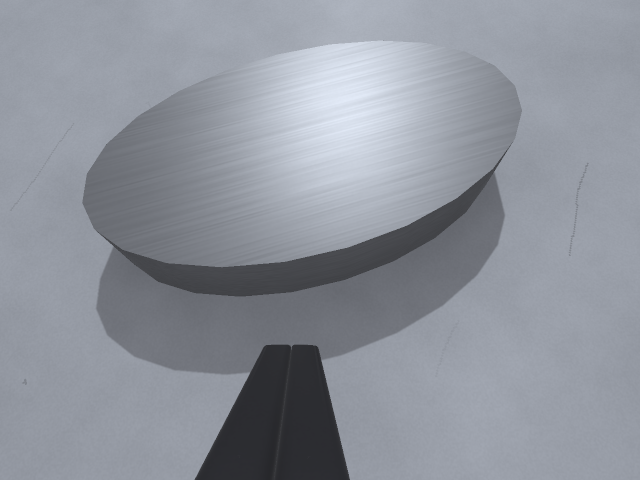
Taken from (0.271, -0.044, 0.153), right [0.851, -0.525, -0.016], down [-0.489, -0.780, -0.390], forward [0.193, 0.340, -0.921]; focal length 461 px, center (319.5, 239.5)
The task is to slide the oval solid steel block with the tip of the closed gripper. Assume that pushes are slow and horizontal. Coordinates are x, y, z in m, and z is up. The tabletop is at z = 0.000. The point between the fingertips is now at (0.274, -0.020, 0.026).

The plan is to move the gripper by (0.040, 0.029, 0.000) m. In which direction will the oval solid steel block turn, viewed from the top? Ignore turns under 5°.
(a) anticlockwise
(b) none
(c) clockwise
a
